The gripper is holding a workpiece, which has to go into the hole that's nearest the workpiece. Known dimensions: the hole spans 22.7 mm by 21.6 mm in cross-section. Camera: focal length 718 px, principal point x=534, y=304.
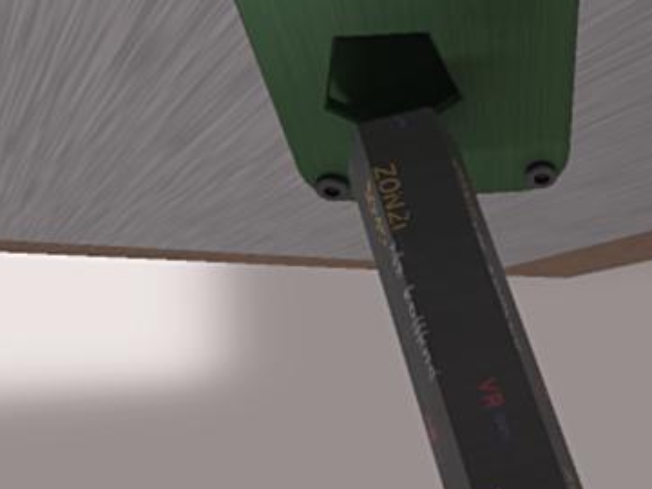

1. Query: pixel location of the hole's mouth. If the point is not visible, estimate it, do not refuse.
x=392, y=87
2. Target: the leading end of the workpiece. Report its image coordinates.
x=398, y=139
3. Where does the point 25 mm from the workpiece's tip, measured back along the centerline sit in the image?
x=442, y=269
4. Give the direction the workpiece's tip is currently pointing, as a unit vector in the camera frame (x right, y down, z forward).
[-0.33, -0.89, 0.31]
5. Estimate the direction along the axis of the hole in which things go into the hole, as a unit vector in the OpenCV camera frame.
[-0.09, -0.83, 0.56]
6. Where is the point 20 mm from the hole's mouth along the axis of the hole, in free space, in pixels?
x=388, y=175
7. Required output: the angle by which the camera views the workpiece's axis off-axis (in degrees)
56
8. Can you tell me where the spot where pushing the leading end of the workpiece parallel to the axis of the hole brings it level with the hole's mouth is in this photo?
x=399, y=118
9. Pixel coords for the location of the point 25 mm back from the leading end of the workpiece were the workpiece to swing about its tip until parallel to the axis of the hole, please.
x=395, y=256
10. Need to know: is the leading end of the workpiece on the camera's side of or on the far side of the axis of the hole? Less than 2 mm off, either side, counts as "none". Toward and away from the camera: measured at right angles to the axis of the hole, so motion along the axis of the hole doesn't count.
Far side
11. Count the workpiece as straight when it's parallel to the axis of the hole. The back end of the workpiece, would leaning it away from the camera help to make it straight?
No
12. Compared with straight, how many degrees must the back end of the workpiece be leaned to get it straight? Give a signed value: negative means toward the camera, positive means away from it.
-12°
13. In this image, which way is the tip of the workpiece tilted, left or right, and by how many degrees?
Left, 17 degrees
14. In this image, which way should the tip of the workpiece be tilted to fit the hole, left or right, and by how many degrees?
Right, 17 degrees
